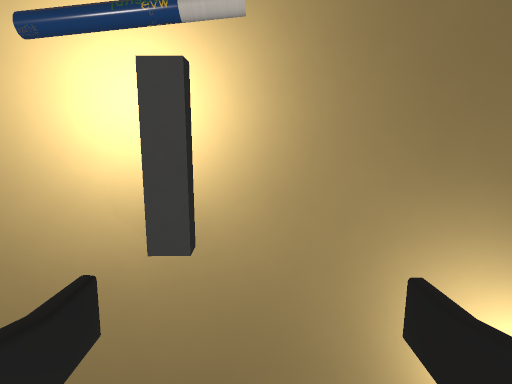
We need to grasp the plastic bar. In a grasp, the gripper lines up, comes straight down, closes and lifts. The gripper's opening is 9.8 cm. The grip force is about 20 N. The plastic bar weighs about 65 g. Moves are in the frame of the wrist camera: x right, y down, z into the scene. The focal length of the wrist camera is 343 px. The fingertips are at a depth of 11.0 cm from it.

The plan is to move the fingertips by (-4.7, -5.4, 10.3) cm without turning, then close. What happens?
The fingers miss it, and close on air.

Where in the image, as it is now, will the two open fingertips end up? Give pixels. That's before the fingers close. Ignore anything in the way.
(98, 163) and (257, 165)

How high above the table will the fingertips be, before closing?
2.6 cm
